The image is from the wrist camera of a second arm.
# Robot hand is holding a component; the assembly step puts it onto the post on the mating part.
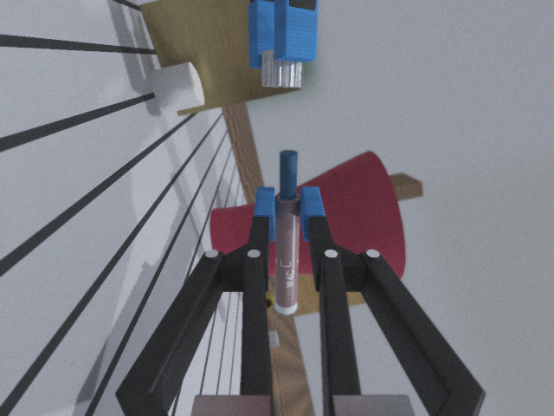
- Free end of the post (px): (288, 152)
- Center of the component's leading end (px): (280, 86)
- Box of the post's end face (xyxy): [279, 149, 297, 155]
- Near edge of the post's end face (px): (288, 156)
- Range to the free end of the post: 15.7 cm
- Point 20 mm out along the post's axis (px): (289, 109)
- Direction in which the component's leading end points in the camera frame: [-0.03, 0.95, 0.31]
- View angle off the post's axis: 70 degrees
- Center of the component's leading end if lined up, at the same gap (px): (289, 89)
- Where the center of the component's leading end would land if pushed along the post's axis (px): (280, 147)

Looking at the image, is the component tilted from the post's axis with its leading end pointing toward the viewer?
Yes

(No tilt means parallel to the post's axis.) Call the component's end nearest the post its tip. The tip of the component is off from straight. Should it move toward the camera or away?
away

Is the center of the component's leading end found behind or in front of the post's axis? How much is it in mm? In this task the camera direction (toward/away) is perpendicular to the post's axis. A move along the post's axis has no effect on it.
Behind, 7 mm

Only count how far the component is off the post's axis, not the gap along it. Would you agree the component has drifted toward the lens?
No
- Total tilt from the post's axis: 11 degrees
